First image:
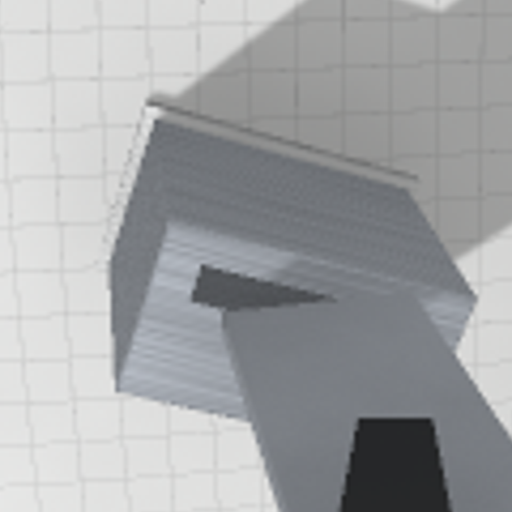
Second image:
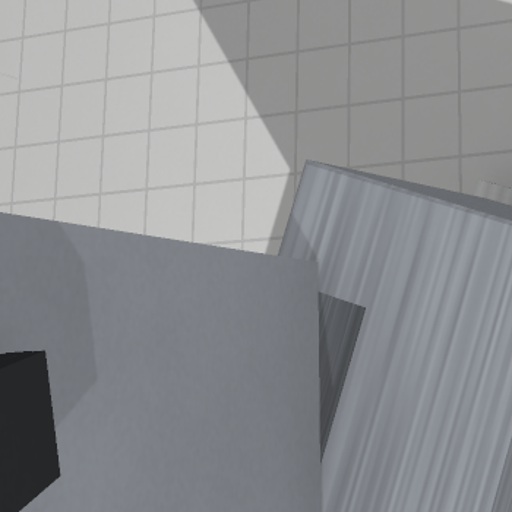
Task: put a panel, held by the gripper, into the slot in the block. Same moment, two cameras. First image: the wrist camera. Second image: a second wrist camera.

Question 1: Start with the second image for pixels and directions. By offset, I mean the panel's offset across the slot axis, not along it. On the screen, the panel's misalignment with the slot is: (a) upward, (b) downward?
(a) upward

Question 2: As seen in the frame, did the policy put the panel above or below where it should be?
Above

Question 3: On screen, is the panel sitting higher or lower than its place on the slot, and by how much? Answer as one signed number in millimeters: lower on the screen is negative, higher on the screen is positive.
+4.1 mm

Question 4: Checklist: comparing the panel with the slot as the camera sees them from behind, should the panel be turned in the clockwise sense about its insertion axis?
Yes

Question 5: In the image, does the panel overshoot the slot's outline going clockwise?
No.

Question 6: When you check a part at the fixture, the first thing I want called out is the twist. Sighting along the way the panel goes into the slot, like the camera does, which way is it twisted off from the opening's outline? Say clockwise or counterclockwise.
counterclockwise

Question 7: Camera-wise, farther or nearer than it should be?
Nearer

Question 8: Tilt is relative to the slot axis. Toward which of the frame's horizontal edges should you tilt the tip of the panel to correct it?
Toward the top edge
